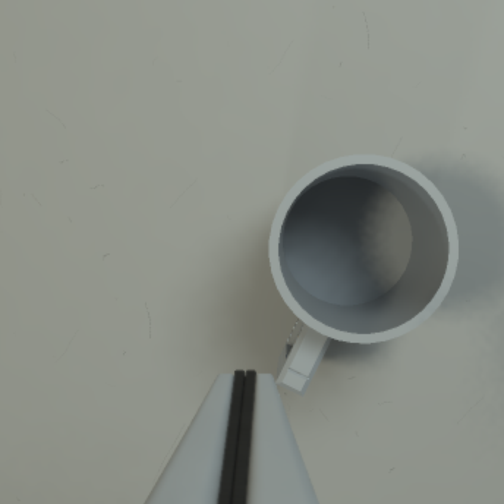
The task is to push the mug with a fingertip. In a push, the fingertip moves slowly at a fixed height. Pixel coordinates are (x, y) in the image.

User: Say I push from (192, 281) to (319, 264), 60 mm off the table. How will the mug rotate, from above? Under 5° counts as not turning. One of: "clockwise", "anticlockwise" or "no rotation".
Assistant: no rotation
